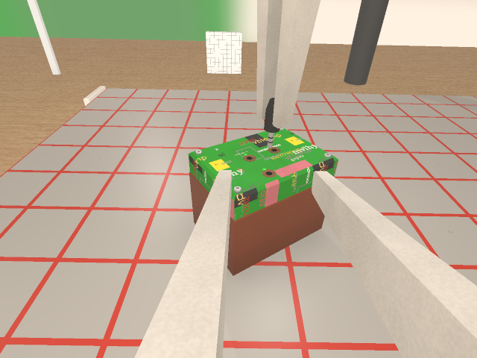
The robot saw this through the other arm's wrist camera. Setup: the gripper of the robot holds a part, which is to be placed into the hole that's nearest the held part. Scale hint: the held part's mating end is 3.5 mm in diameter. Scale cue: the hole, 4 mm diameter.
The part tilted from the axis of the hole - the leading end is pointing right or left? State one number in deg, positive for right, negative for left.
-1.2
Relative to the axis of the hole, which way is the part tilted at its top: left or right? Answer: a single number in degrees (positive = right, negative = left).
1.2
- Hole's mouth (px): [274, 150]
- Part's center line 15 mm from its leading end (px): [271, 127]
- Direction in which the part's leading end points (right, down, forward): [-0.03, 0.79, 0.61]
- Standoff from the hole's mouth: 1 mm
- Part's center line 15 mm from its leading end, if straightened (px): [271, 127]
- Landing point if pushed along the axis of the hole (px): [269, 149]
